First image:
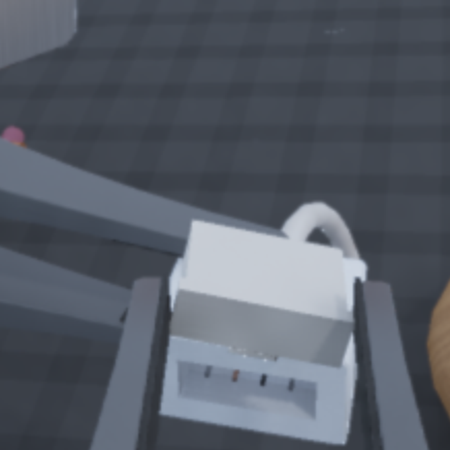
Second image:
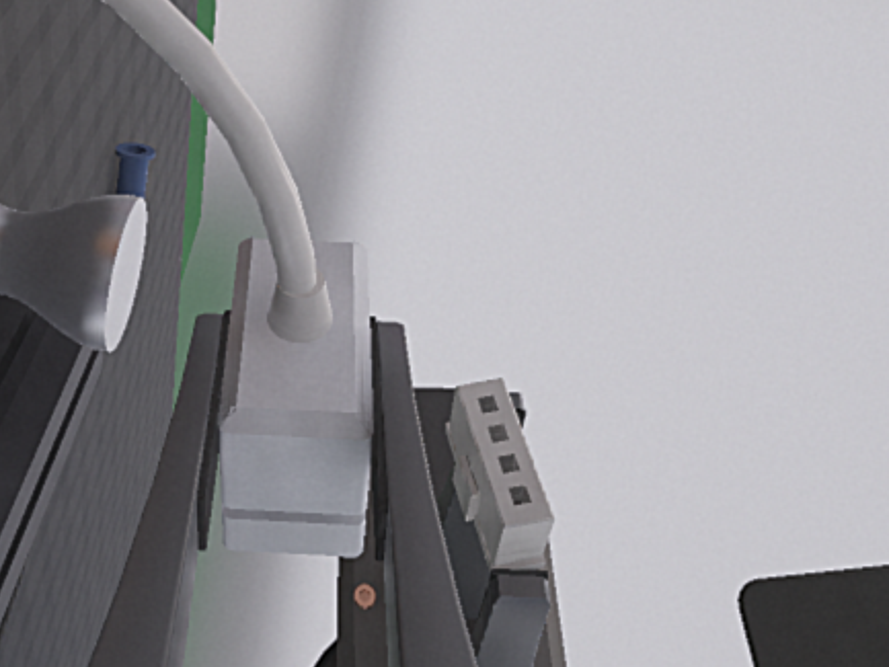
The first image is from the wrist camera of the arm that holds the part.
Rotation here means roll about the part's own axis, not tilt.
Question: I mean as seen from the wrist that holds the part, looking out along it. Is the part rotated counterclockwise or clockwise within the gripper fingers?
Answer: Clockwise
